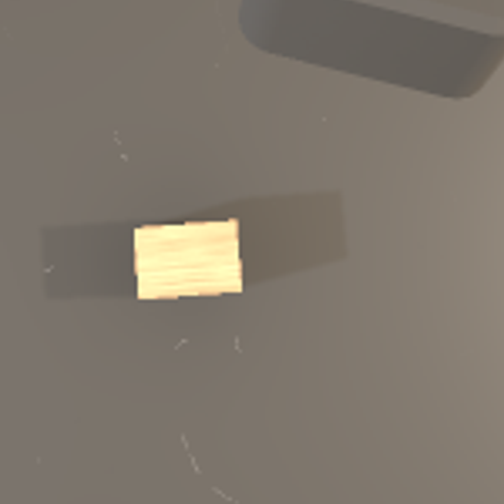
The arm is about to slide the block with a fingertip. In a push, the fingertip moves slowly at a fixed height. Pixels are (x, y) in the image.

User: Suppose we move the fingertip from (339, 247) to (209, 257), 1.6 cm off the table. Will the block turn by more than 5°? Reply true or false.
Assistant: false
